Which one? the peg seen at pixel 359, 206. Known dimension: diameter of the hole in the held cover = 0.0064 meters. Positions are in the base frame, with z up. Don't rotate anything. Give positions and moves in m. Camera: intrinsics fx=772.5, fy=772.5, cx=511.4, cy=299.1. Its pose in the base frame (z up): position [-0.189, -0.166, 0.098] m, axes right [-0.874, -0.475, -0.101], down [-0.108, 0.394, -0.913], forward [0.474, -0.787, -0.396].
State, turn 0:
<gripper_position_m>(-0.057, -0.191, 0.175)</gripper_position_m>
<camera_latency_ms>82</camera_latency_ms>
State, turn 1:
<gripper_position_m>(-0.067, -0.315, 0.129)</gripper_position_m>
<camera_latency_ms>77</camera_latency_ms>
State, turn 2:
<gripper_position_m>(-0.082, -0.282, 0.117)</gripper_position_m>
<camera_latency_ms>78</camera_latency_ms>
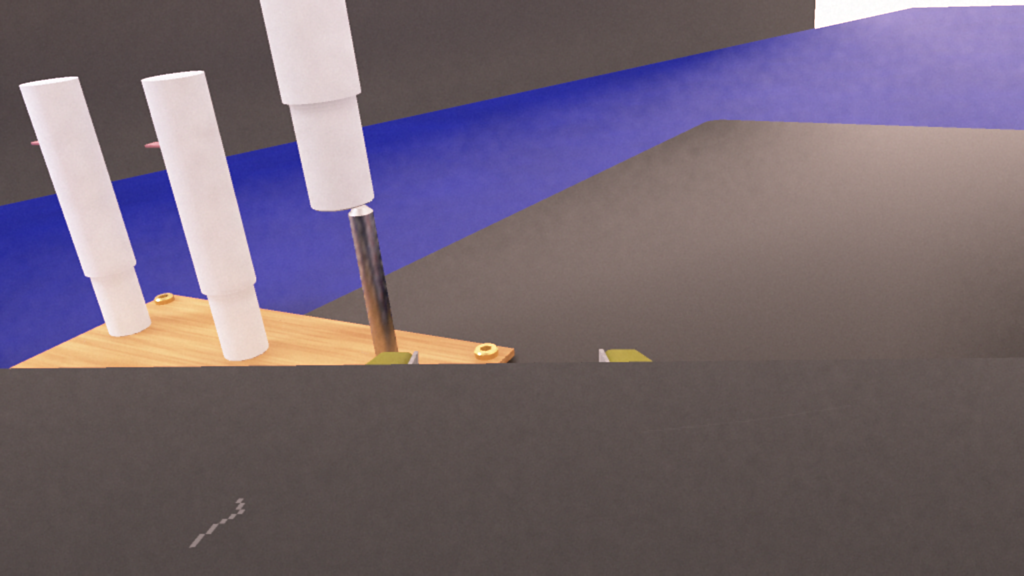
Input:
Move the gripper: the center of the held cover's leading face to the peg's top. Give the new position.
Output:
(-0.068, -0.302, 0.109)

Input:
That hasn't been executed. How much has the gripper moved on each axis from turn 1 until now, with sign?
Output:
(-0.015, 0.033, -0.012)

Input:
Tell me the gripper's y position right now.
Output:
-0.282 m

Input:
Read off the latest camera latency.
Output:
78 ms

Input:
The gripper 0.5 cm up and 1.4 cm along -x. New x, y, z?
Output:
(-0.096, -0.282, 0.122)
